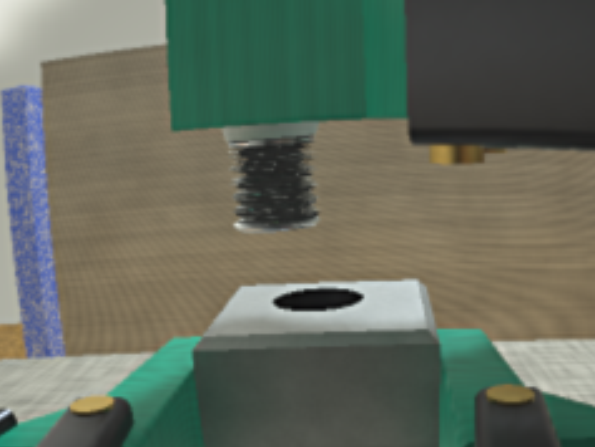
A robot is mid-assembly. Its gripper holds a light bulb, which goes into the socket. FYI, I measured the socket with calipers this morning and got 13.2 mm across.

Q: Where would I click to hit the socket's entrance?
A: [318, 299]
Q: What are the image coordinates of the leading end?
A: [277, 225]
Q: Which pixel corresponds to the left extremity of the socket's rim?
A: [272, 302]
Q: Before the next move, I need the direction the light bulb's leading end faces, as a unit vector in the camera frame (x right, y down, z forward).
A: [0.04, 0.93, 0.36]
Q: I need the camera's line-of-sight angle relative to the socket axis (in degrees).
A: 75°
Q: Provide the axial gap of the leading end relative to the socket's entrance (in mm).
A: 11.4 mm
